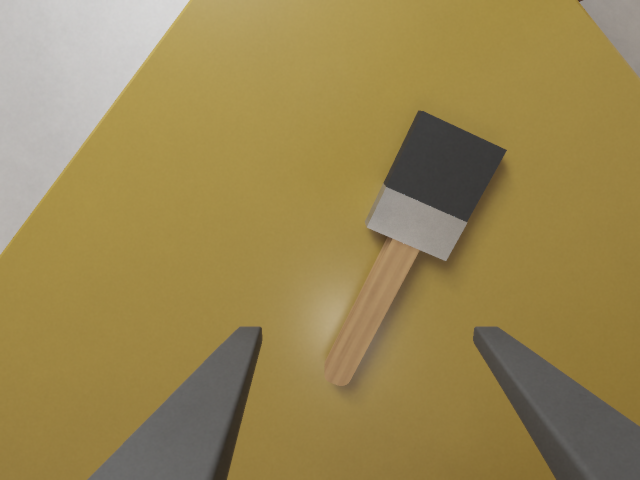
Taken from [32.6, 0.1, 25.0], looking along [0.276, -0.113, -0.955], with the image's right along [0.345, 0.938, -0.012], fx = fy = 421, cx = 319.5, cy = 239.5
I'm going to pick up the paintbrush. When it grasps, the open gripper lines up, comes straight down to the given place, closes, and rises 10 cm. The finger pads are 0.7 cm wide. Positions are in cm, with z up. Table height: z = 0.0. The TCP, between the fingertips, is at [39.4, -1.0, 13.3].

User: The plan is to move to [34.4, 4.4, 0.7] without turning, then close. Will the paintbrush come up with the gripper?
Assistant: No
